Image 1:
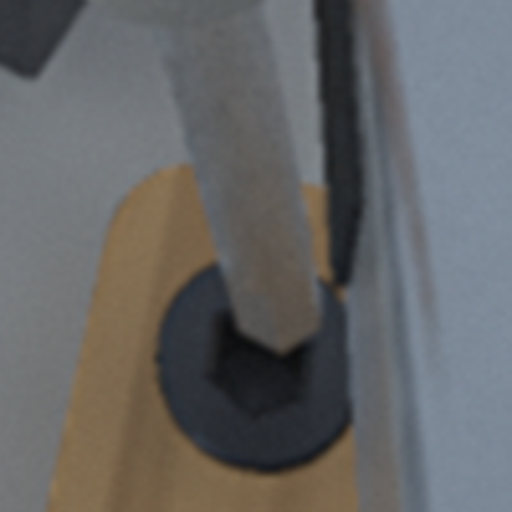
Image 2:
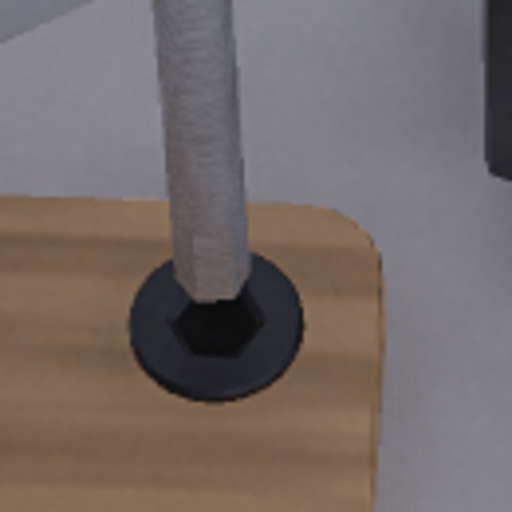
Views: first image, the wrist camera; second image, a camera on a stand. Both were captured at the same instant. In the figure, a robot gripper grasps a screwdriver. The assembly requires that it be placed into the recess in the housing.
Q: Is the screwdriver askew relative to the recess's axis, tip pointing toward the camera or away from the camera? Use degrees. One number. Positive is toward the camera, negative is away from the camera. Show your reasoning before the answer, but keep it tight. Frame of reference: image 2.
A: Tip at (213, 278)
30 mm back along its center line: (196, 49)
If it were straight, that would be at (193, 92)
The difference has a component of 44.7 px away from the camera
At about 9.98 px/mm, that's 44.7 / 9.98 = 4.5 mm
Its top leans asin(4.5 / 30) = 9° that way, so its tip points toward the camera
Final answer: 9

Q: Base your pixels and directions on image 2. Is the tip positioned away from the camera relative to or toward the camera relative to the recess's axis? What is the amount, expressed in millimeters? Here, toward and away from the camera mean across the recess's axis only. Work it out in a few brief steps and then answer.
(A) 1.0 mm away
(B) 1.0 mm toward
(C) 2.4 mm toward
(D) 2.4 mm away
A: Image 2: tip at (213, 278), recess at (215, 319)
Image 1: tip at (279, 307), recess at (260, 355)
Let g be the gap along the axis, d the offset away from image 2's camera, and s the offset to the right in image 2
s ≈ 0.2 mm
In image 2 it looks 3.6 mm out along the axis: 0.51 g + 0.86 d = 3.6
In image 1 it looks 1.0 mm across the axis (right is positive): -0.99 d - 0.11 s = 1.0
Solving: g = 8.8 mm, d = -1.0 mm
Final answer: B

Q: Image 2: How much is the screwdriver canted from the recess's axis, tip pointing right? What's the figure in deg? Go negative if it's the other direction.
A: -1

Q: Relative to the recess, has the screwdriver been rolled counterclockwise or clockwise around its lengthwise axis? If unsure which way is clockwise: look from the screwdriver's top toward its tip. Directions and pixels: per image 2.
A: Counterclockwise
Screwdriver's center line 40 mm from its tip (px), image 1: (210, 21)
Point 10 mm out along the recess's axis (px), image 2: (209, 261)
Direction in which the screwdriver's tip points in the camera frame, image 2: [0.06, 0.58, 0.81]
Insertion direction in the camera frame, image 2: [0.07, 0.45, 0.89]
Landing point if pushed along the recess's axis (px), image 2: (218, 328)
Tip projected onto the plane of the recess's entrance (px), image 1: (274, 354)

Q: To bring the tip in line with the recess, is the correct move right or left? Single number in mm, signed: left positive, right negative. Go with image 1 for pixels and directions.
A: 1.0

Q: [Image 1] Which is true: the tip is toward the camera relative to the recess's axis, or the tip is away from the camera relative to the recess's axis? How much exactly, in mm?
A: Away, 0.3 mm
